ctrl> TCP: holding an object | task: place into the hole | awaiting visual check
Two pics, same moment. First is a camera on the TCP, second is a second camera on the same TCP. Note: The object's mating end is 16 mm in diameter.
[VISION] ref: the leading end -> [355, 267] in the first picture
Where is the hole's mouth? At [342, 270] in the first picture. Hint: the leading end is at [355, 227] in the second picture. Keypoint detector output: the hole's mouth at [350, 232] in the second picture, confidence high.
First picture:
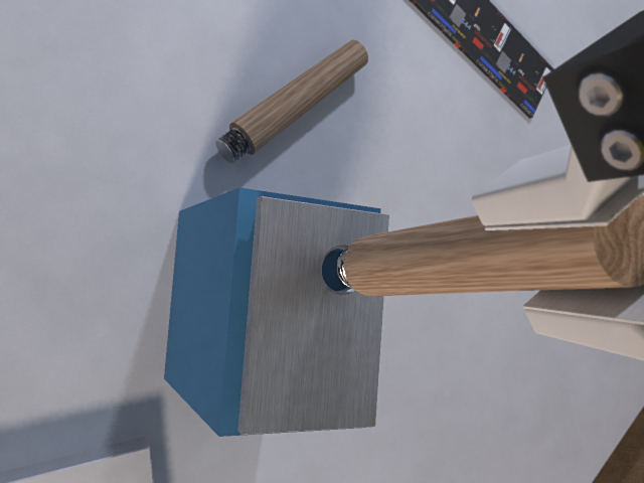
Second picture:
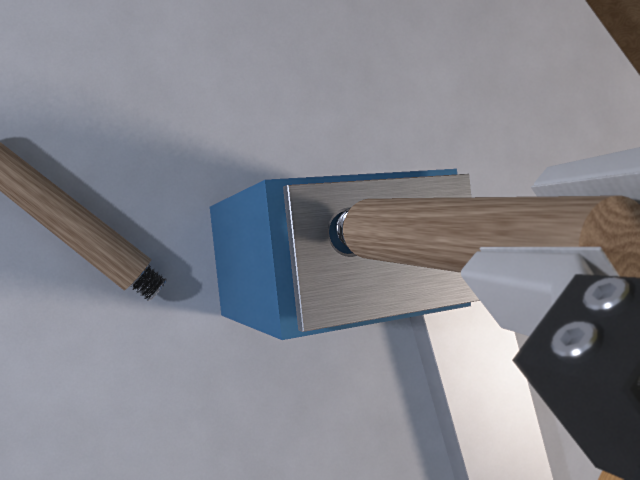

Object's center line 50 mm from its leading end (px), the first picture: [432, 259]
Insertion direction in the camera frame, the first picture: [-0.44, 0.02, 0.90]
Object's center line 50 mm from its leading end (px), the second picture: [428, 232]
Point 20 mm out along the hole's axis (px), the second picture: [375, 229]
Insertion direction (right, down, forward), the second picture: [-0.38, 0.03, 0.93]
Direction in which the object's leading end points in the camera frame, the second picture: [-0.33, -0.06, 0.94]
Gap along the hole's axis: 6.6 mm
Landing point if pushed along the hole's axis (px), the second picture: [347, 228]
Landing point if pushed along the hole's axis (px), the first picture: [346, 267]
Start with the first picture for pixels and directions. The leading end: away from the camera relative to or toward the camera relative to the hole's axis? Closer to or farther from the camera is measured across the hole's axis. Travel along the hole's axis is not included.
Away
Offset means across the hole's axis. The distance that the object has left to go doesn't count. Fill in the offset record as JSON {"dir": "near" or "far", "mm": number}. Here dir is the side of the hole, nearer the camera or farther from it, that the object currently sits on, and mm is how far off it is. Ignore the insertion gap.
{"dir": "far", "mm": 1.4}
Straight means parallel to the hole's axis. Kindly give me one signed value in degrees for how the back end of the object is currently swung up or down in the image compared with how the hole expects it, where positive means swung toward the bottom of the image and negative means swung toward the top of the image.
-3°
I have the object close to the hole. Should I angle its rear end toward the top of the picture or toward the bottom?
Bottom
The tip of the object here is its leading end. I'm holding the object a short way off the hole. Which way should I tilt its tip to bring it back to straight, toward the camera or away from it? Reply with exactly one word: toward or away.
toward
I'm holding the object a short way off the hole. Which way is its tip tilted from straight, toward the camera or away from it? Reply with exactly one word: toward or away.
away
